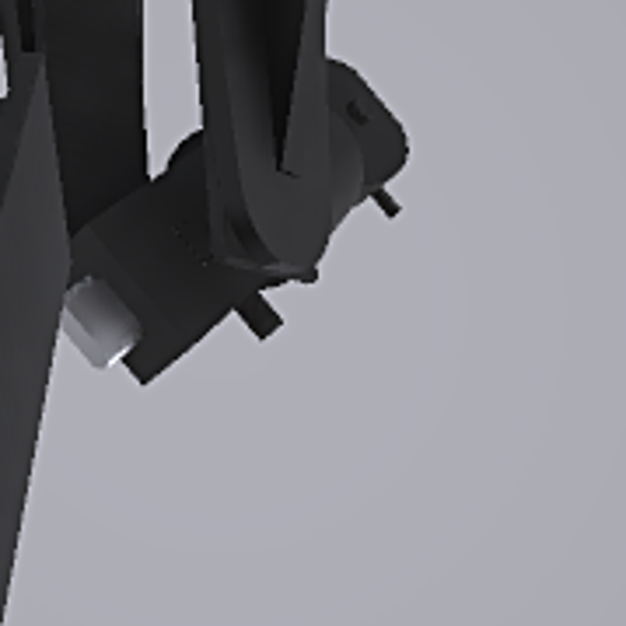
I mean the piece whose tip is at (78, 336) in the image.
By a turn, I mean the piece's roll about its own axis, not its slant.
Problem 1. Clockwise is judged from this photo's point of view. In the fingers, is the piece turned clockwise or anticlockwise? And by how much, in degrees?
22 degrees anticlockwise
